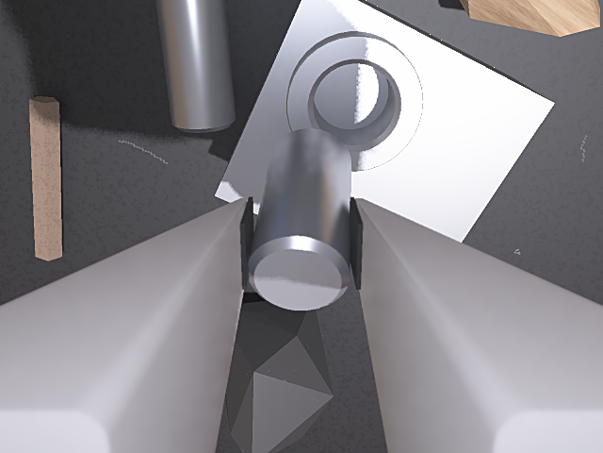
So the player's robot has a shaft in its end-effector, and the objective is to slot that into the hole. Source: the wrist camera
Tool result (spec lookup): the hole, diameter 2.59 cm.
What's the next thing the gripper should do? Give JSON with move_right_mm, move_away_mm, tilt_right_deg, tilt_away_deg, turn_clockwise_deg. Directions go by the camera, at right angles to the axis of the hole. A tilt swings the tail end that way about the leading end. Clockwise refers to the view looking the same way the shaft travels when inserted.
{"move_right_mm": 15.2, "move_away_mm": -12.4, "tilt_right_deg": 5, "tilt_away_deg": -15, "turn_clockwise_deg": 0}
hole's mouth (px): (354, 107)
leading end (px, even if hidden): (310, 160)
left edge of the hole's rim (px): (313, 112)
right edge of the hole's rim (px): (396, 102)
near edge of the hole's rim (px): (350, 65)
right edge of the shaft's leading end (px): (345, 158)
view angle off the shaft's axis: 34°

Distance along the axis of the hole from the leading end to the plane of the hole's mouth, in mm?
Hard to tell when looking along the axis: about 0 to 17 mm. A look from the side would help.
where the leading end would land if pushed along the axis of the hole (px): (310, 150)
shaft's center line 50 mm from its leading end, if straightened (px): (309, 230)
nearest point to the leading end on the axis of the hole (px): (356, 115)
